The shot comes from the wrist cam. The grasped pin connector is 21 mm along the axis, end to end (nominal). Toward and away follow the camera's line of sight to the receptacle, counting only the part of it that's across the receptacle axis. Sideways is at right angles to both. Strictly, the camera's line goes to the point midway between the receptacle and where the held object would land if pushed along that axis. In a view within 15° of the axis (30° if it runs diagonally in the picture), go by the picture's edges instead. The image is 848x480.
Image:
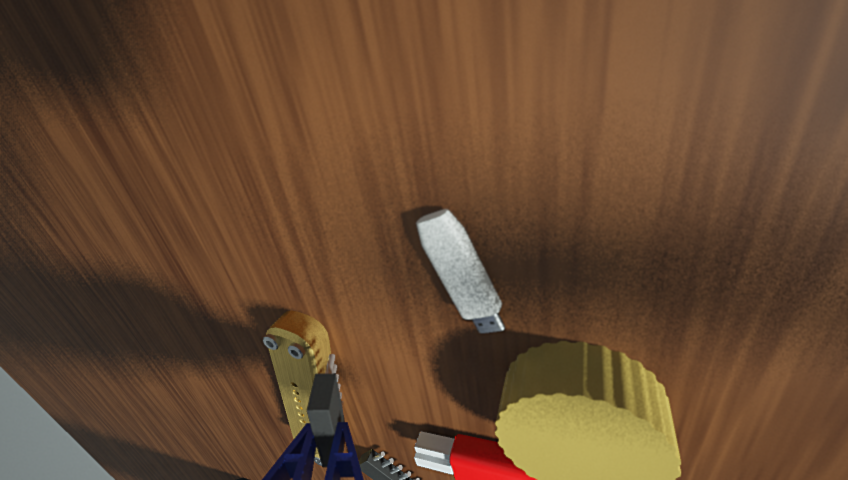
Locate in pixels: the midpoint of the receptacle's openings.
x=298, y=404

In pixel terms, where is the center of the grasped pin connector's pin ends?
x=336, y=380

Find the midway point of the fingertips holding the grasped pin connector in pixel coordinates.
x=328, y=426

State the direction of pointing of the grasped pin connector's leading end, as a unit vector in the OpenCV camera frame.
[-0.03, -0.56, 0.82]

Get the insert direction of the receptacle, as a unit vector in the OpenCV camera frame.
[0.35, -0.51, 0.79]

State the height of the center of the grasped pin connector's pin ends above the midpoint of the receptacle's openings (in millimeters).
4.2 mm

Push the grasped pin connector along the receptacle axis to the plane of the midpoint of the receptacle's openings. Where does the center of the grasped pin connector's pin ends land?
x=342, y=370

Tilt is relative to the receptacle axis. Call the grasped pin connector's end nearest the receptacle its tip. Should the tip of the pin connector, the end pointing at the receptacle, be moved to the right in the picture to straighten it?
Yes

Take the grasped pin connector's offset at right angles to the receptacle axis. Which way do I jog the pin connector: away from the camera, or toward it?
away

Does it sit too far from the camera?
No.

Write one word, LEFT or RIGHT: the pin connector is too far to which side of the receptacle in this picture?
RIGHT

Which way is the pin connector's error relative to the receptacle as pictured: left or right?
Right
